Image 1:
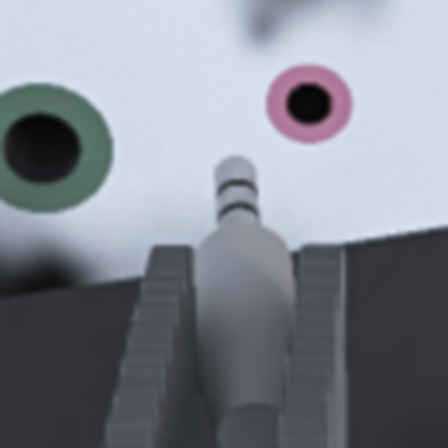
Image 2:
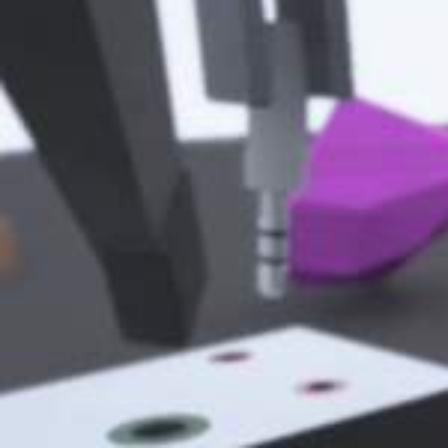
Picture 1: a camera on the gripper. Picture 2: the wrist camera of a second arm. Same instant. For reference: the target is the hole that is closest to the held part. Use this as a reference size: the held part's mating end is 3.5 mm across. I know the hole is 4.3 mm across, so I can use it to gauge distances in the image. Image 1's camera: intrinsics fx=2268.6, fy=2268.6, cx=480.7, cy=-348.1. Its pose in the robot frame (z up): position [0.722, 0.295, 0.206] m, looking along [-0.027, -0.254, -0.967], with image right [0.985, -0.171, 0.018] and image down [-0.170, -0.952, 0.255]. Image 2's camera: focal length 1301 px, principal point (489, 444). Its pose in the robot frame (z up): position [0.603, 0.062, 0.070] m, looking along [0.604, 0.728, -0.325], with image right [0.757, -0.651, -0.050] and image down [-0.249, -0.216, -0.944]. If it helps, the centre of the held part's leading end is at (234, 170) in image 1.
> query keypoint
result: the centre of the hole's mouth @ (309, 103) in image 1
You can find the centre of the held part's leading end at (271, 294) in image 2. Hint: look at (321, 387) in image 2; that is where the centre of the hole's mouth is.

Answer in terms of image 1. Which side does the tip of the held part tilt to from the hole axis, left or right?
left
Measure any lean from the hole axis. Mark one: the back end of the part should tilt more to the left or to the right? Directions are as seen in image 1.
left
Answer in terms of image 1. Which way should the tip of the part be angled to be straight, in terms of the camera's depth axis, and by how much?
Away from the camera, 2°
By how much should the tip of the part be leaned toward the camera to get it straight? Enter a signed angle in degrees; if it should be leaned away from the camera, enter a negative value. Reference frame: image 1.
-2°
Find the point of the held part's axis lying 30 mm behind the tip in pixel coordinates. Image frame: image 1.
(251, 394)
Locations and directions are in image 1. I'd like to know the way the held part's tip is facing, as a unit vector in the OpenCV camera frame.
[-0.14, -0.31, 0.94]
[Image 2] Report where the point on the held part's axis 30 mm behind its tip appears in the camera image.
(280, 57)
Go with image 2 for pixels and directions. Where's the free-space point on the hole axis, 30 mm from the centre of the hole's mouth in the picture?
(299, 164)
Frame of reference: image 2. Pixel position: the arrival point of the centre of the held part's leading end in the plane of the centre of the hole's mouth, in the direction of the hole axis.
(282, 393)
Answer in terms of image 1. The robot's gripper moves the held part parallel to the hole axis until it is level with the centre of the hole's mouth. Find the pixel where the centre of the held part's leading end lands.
(248, 97)
